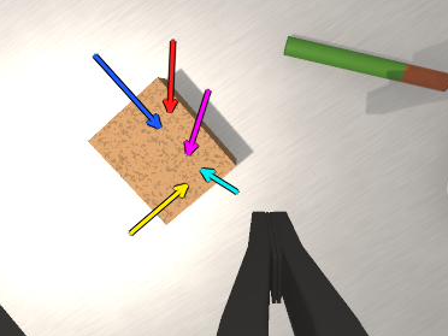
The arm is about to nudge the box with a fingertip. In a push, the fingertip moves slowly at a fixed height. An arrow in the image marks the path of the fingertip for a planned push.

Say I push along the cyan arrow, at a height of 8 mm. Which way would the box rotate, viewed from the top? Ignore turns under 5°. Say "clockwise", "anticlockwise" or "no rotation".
no rotation
